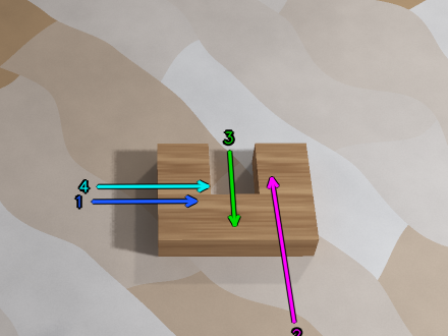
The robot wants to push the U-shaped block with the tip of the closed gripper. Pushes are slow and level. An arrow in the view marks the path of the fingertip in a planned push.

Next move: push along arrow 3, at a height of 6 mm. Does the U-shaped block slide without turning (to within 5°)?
Yes.
